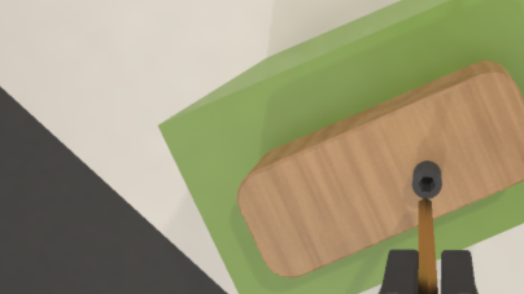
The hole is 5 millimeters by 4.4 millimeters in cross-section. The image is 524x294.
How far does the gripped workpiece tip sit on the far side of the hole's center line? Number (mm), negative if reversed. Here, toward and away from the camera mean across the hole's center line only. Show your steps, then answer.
Tip at [424, 204], hole at [427, 184]
Gap along the axis ≈ 2.8 mm
Pushed straight in, it lands at [425, 199]
Its miss has a component of 15.5 px farther from the camera
Scale that way ≈ 3.43 px/mm
Offset = 15.5 / 3.43 = 4.5 mm
Answer: 4.5
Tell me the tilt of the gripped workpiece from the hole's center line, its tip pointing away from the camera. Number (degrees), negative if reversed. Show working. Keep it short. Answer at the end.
Tip at [424, 204]
30 mm back along its center line: [426, 253]
If it were straight, that would be at [423, 275]
The difference has a component of 20.8 px closer to the camera
At about 4.44 px/mm, that's 20.8 / 4.44 = 4.7 mm
Its back end leans asin(4.7 / 30) = 9° that way, so its tip points farther from the camera
Answer: 9
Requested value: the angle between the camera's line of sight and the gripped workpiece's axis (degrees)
19 degrees
